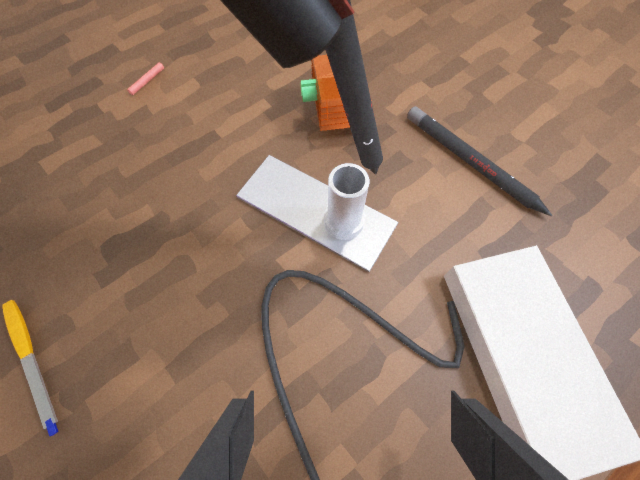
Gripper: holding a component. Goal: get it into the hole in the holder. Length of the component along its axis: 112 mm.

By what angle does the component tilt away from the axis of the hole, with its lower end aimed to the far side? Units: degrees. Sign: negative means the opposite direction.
7
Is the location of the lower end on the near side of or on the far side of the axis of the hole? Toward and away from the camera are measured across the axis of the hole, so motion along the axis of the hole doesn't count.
near side
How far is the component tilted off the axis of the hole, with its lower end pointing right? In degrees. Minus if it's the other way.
14
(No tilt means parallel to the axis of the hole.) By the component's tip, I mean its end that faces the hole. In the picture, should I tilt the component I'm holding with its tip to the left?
Yes
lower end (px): (375, 173)
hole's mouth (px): (348, 179)
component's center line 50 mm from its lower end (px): (356, 100)
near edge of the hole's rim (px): (346, 193)
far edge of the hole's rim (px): (351, 166)
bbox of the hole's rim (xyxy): [332, 166, 365, 194]
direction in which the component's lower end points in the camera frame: [0.26, 0.33, 0.91]
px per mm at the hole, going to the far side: 1.7
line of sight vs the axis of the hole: 33 degrees
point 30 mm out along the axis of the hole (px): (353, 140)
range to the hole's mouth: 18.1 cm
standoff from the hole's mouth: 10 mm
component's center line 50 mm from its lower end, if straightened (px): (395, 89)
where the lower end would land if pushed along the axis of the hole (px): (372, 185)
